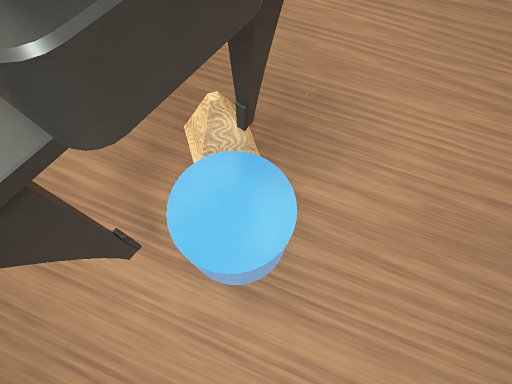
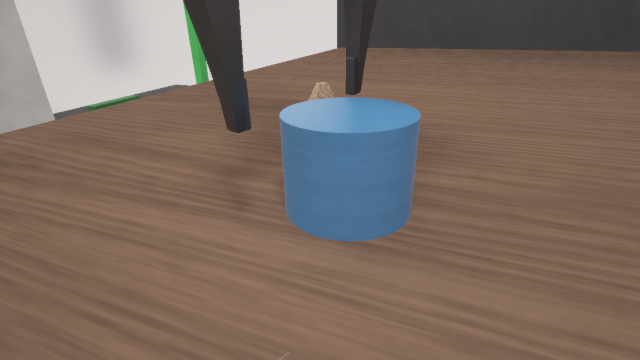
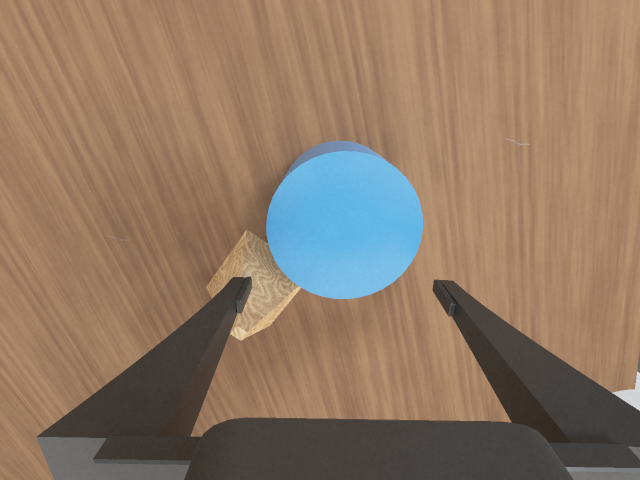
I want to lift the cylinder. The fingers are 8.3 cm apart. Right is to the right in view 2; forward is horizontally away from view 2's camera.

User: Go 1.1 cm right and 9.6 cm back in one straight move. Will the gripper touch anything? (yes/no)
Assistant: yes
